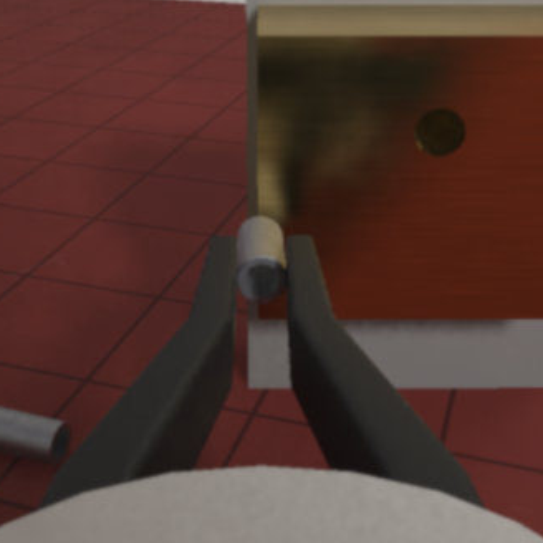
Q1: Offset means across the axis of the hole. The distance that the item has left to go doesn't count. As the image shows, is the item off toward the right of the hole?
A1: No
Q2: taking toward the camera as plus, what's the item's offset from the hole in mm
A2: -12.0 mm
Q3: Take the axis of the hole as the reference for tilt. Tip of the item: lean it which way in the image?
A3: Right
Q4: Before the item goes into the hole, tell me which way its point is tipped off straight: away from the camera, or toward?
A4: Away
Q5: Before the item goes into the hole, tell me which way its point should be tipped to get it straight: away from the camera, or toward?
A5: Toward
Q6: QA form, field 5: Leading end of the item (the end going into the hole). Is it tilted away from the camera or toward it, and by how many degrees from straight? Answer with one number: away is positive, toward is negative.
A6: 5°
